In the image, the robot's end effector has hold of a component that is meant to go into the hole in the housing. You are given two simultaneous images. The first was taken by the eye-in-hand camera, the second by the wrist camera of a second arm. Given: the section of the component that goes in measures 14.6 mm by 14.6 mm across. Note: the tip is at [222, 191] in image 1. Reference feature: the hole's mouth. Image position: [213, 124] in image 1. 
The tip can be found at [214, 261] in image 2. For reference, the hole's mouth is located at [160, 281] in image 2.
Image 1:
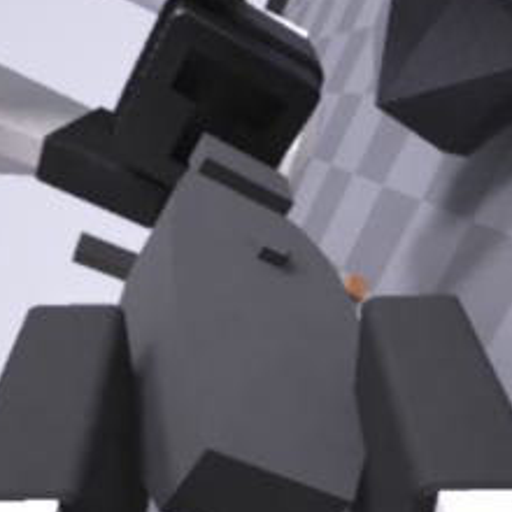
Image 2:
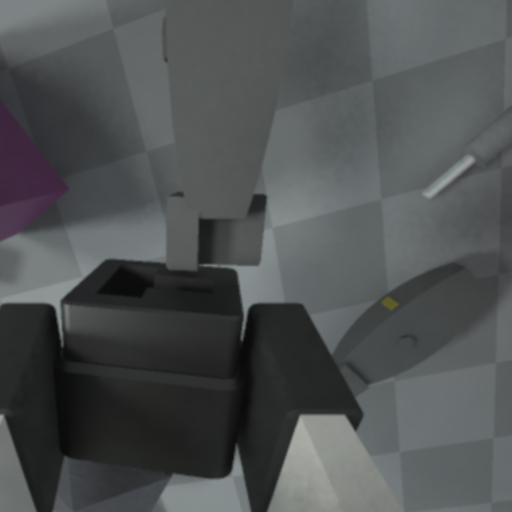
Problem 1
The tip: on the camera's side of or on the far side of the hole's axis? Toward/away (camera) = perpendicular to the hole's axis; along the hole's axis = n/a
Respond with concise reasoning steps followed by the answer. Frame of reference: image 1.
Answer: Image 1: tip at [222, 191], hole at [213, 124]
Image 2: tip at [214, 261], hole at [160, 281]
Let g be the gap along the axis, d the offset away from image 1's camera, and s the offset to the right in image 1
s ≈ 1.9 mm
In image 1 it looks 10.3 mm out along the axis: 0.33 g + 0.94 d - 0.03 s = 10.3
In image 2 it looks 3.8 mm out along the axis: 0.95 g + 0.1 d + 0.28 s = 3.8
Solving: g = 2.4 mm, d = 10.2 mm
=> far side
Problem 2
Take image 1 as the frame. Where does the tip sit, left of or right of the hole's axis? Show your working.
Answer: Tip at [222, 191], hole at [213, 124]
Gap along the axis ≈ 2.3 mm
Pushed straight in, it lands at [223, 185]
Its miss has a component of 12.2 px right
Scale that way ≈ 6.35 px/mm
Offset = 12.2 / 6.35 = 1.9 mm
=> right
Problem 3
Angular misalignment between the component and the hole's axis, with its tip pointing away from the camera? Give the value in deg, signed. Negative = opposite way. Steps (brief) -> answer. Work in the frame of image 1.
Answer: Tip at [222, 191]
50 mm back along its center line: [244, 397]
If it were straight, that would be at [218, 407]
The difference has a component of 9.5 px towards the camera
At about 7.64 px/mm, that's 9.5 / 7.64 = 1.2 mm
Its tail end leans asin(1.2 / 50) = 1° that way, so its tip points away from the camera
=> +1
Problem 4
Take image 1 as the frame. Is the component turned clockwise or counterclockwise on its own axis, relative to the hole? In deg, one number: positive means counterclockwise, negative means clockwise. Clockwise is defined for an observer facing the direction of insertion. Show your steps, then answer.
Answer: Across its tip, its midline runs from [184, 172] to [260, 210]
Matched to the hole, that would run from [183, 172] to [260, 210]
So it's rolled about 0°
=> 0
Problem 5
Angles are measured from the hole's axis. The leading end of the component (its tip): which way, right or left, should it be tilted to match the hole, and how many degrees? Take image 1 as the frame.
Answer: Right, 3°
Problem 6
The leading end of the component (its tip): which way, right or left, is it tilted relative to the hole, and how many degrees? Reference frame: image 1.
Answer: Left, 3°
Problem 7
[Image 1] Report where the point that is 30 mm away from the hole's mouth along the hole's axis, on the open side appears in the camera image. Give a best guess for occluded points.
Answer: [207, 211]
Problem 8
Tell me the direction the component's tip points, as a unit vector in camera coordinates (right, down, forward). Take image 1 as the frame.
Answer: [-0.06, -0.54, 0.84]
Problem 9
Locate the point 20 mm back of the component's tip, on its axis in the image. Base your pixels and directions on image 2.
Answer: [221, 130]
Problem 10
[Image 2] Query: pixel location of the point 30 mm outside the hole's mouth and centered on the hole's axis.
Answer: [171, 60]
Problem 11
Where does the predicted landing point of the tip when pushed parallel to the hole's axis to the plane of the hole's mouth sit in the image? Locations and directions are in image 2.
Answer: [213, 275]
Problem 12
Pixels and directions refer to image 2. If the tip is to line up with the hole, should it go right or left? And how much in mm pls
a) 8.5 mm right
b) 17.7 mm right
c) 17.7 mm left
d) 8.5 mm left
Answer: d
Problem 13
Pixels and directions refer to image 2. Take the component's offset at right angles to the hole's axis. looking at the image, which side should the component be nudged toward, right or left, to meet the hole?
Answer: left
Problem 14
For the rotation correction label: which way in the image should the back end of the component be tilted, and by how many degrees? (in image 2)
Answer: Right, 2°
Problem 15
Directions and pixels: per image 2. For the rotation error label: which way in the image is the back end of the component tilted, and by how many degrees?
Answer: Left, 2°
